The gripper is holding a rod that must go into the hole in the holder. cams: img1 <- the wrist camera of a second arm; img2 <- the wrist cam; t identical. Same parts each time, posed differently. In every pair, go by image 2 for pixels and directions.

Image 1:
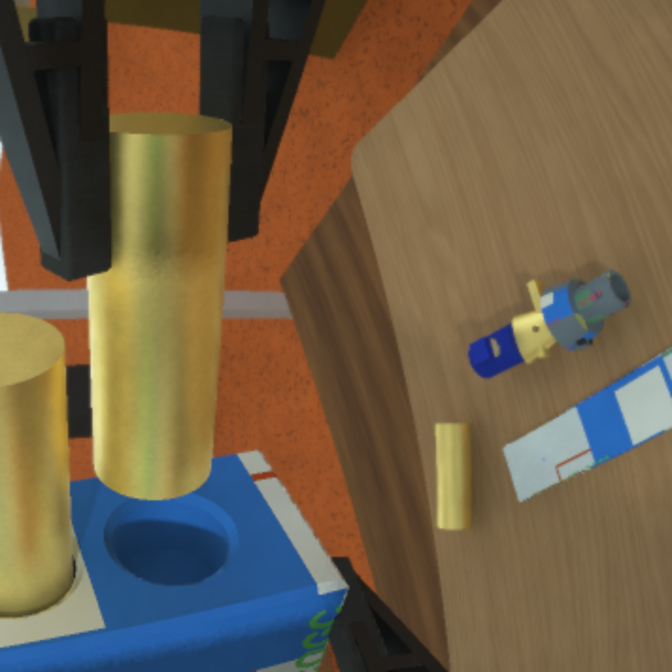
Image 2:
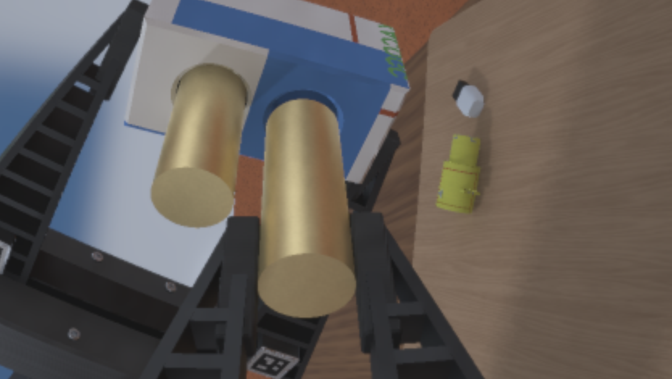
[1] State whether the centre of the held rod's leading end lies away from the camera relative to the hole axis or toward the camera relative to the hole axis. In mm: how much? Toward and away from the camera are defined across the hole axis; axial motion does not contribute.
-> Toward, 5.9 mm
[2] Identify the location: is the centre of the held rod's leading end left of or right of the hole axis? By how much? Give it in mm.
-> Left, 0.3 mm
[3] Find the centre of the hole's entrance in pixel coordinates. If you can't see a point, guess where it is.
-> (303, 122)
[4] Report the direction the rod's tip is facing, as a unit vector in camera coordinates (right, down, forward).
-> [0.01, -0.56, 0.83]

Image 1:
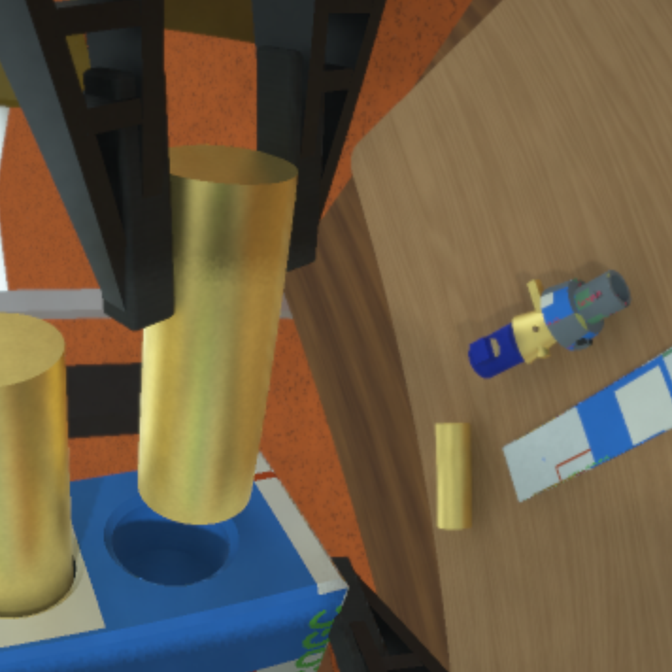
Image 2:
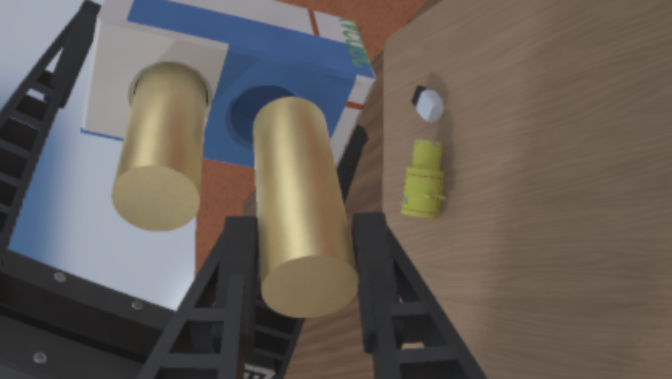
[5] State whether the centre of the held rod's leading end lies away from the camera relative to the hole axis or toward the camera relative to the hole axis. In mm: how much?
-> Toward, 1.5 mm
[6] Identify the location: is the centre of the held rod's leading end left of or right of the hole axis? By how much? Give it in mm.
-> Right, 5.6 mm
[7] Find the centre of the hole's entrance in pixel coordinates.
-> (267, 119)
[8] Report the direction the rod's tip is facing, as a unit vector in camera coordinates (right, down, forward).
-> [-0.07, -0.58, 0.81]

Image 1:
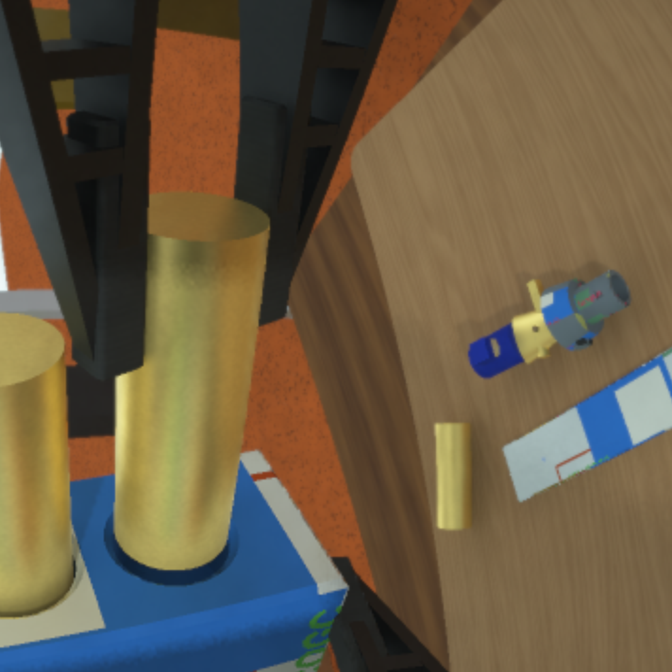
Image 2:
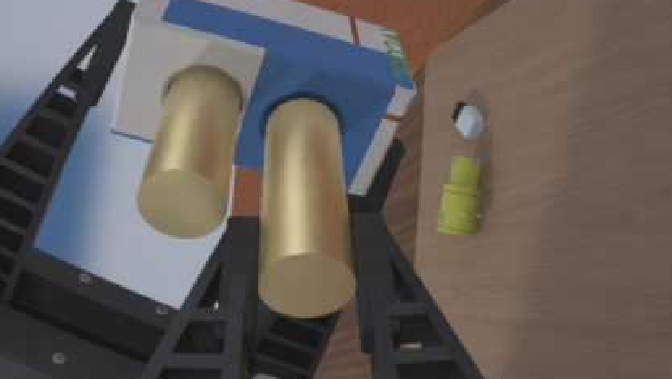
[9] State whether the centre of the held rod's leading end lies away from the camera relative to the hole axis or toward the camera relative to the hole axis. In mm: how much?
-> Toward, 0.3 mm
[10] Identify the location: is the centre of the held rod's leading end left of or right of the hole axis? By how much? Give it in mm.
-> 0.0 mm
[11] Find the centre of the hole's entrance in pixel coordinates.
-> (302, 128)
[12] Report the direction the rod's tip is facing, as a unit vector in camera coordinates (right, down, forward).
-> [0.01, -0.56, 0.83]
